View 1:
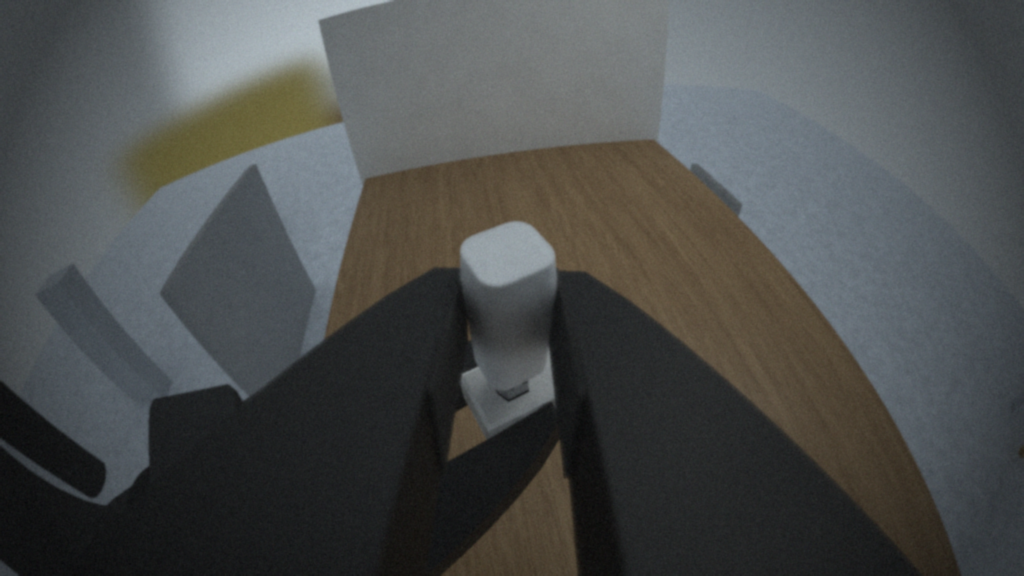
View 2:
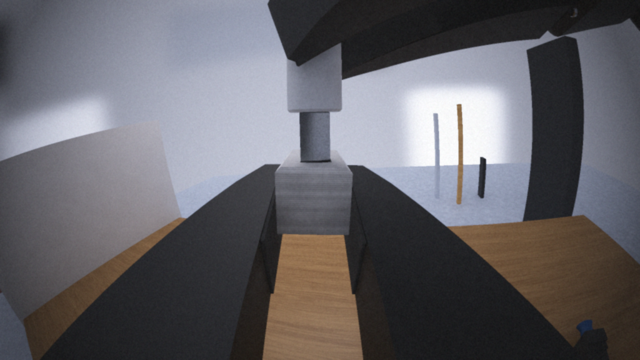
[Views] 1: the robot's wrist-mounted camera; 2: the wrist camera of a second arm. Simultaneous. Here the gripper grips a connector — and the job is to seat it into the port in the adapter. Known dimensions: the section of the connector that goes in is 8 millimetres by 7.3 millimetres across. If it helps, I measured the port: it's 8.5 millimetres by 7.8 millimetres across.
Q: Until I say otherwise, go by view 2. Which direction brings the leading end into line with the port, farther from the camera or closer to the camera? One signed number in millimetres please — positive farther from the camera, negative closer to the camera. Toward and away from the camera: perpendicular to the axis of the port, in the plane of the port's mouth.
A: 0.0
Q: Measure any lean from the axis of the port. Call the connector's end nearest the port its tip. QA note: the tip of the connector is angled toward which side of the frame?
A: Right
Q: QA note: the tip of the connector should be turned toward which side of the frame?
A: Left
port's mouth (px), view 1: (511, 384)
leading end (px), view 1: (511, 383)
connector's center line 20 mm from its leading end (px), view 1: (509, 341)
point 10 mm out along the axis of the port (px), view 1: (511, 366)
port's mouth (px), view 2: (316, 159)
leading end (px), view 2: (315, 158)
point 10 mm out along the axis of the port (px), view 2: (316, 121)
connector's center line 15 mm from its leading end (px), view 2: (314, 100)
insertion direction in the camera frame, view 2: [-0.02, 0.97, 0.25]
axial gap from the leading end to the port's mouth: 0.3 mm
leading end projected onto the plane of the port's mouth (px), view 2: (315, 159)
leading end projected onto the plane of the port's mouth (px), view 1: (511, 384)
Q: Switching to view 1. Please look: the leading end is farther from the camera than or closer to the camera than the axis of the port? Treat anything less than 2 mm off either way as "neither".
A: neither
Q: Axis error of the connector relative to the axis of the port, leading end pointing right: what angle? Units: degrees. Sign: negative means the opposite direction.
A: +1
